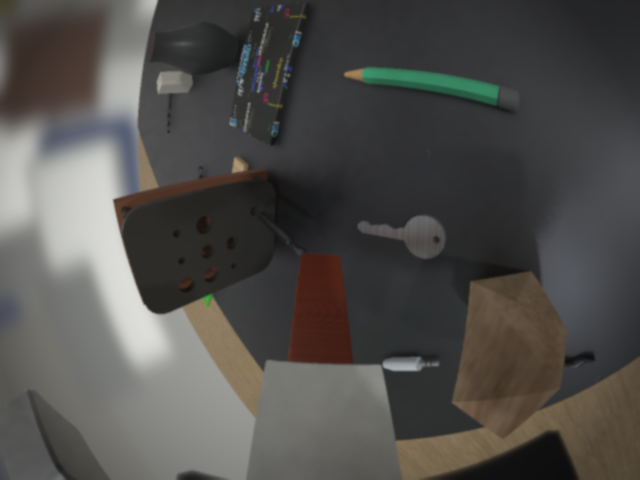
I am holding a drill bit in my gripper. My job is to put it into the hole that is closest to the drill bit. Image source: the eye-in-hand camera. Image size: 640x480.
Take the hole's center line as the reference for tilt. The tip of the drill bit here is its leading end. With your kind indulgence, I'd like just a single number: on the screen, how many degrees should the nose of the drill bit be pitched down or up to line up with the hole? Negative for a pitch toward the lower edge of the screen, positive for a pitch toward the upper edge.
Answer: -9°
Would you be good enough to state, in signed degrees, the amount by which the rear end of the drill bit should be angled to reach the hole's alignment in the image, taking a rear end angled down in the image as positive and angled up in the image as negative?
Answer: -9°
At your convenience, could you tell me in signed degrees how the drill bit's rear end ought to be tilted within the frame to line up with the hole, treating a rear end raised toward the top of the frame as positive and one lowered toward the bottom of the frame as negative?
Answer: +9°
